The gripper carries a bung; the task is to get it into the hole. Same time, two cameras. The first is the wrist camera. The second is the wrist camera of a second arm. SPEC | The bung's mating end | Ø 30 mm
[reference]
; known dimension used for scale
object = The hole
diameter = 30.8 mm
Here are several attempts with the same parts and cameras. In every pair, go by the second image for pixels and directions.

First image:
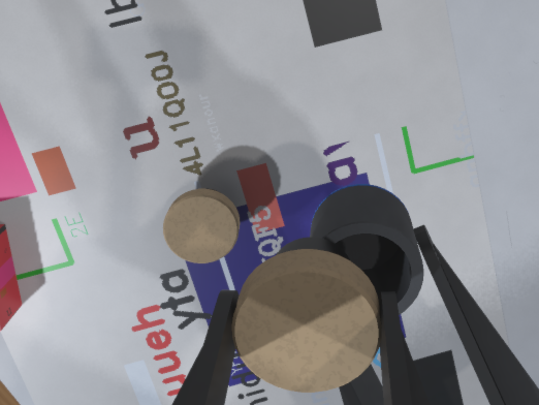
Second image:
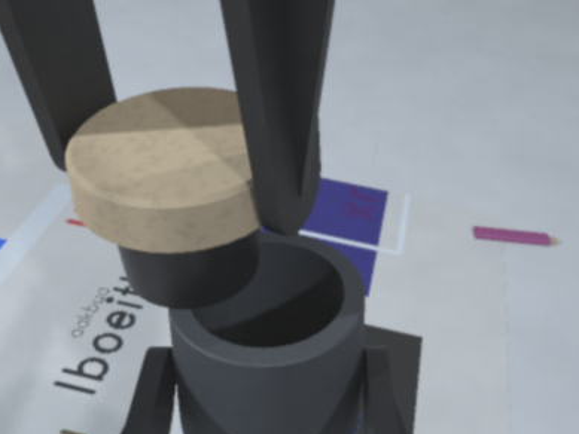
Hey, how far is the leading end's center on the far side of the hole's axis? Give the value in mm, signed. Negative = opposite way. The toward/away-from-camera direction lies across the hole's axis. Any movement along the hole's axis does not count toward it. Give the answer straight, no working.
10.0
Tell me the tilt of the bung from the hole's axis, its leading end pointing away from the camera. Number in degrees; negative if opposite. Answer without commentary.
1
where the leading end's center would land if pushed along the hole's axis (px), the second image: (193, 264)
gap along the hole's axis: 0.5 mm

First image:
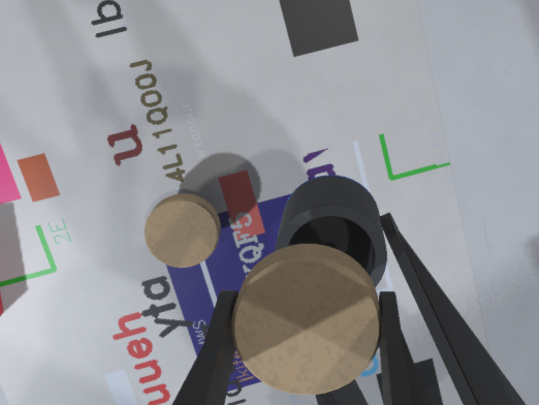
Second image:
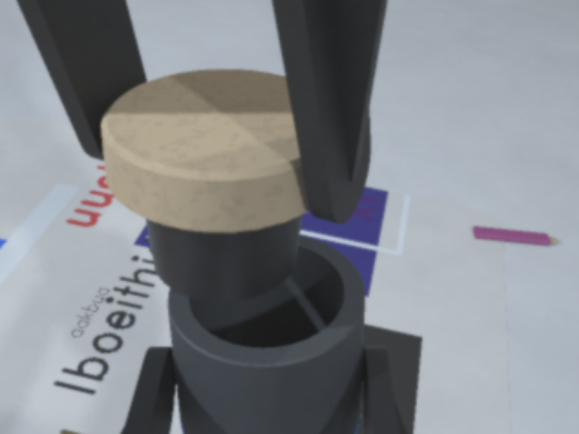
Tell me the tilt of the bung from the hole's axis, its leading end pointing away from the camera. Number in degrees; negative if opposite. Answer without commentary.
-2
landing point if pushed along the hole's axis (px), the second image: (227, 292)
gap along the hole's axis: 9.1 mm
